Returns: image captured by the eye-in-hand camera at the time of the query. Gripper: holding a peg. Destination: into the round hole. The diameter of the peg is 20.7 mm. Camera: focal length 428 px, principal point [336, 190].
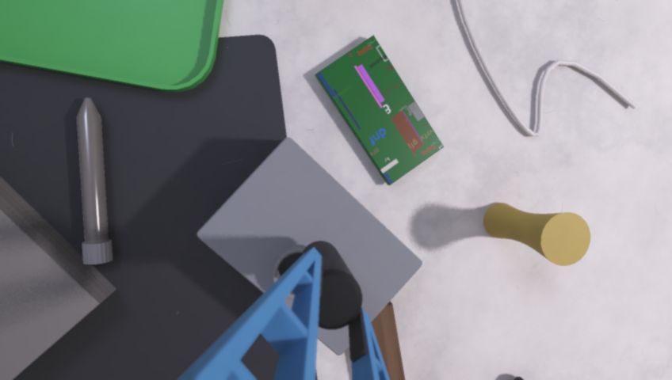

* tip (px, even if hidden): [320, 259]
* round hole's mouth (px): [299, 274]
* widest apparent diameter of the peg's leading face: 32 px
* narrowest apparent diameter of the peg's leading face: 31 px
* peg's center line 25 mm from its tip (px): [322, 268]
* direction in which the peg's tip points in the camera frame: [-0.09, 0.00, 1.00]
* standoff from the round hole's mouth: 8.1 mm
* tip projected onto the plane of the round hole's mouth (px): [318, 256]

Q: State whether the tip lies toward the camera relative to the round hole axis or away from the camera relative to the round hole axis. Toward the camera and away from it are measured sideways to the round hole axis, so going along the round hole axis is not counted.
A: toward

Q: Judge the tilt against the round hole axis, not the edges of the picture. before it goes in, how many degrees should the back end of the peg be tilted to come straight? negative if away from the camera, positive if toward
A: -5°

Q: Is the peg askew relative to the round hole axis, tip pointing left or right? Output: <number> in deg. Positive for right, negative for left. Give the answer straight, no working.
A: 2

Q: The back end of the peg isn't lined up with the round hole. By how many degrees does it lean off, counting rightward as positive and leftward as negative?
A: -2°
